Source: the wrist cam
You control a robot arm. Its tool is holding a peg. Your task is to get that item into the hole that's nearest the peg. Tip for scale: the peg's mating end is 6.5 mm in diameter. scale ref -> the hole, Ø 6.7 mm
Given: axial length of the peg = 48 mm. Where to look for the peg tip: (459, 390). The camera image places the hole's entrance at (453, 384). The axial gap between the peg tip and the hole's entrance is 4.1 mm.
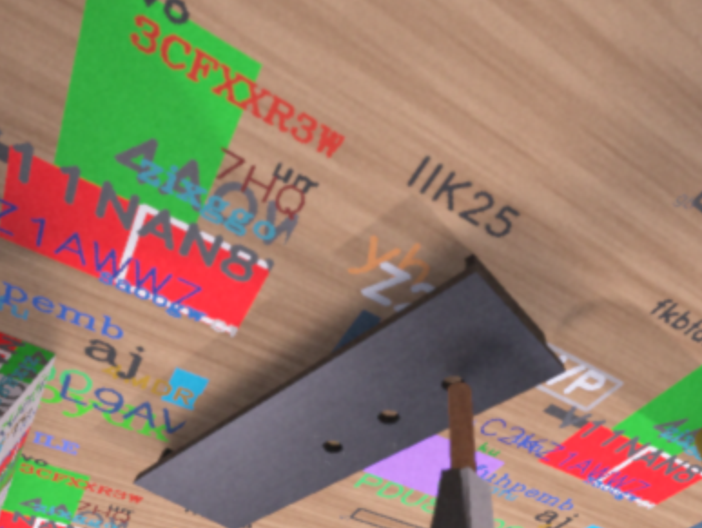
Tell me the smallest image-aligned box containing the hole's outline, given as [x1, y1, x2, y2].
[441, 376, 464, 392]

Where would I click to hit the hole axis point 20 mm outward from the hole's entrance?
(455, 444)

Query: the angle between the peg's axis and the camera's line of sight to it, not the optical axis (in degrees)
46°

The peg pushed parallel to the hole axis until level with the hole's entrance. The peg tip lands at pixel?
(458, 379)

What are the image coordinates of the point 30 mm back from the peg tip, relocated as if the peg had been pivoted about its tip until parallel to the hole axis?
(465, 492)

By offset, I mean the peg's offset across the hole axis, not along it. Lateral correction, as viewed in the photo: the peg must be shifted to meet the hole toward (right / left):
Left

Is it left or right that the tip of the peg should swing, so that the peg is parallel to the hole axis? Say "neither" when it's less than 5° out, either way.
neither
